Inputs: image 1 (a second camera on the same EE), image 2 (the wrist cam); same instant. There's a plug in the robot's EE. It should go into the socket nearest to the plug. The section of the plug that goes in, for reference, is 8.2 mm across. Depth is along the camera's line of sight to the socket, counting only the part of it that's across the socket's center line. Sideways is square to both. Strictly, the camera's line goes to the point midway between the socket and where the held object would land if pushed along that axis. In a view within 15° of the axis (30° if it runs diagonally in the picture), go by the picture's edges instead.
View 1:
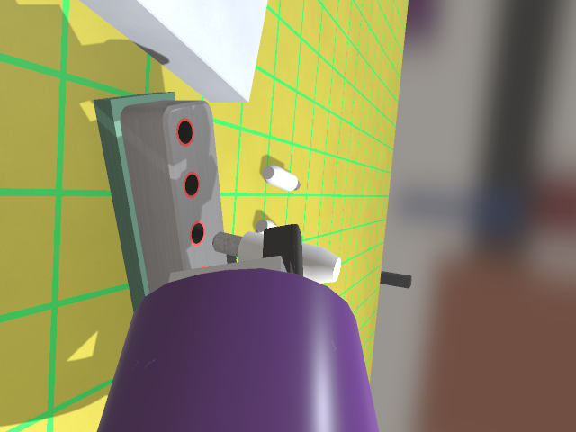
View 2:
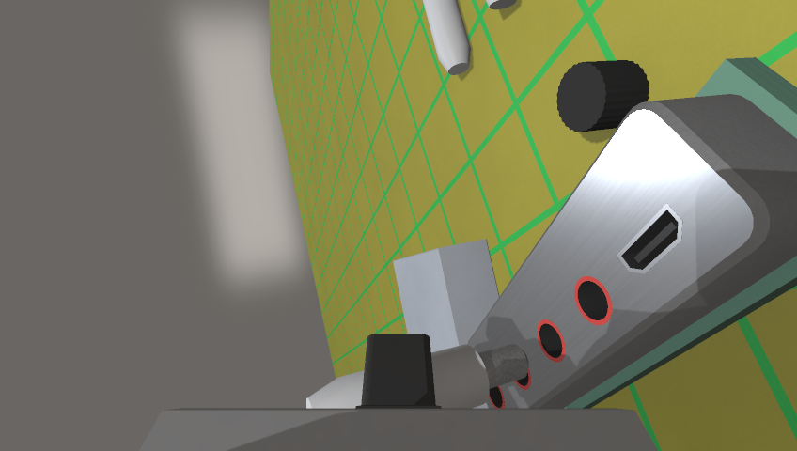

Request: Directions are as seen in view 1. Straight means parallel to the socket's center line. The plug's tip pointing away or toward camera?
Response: toward

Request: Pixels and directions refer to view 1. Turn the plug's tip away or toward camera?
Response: away

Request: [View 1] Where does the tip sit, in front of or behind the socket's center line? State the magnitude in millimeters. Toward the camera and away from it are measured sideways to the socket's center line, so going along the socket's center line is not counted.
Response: 1.9 mm in front
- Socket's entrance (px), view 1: [197, 233]
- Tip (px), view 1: [216, 241]
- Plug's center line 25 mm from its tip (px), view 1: [271, 254]
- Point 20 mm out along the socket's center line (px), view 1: [238, 239]
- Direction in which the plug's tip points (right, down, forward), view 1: [-0.91, -0.18, 0.37]
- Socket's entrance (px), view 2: [550, 340]
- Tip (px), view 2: [520, 359]
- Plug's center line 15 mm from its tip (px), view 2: [468, 375]
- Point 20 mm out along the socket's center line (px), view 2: [482, 361]
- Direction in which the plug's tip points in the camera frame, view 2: [0.91, -0.12, 0.39]
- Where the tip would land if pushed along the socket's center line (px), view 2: [557, 348]
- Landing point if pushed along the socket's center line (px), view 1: [194, 237]

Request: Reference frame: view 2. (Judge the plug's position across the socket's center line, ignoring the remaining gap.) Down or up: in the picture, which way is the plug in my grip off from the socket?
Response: down

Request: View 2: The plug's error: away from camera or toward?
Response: Toward the camera.

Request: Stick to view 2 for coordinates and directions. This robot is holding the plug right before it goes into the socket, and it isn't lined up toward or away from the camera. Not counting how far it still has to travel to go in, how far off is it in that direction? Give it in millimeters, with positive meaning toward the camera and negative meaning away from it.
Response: +1.5 mm
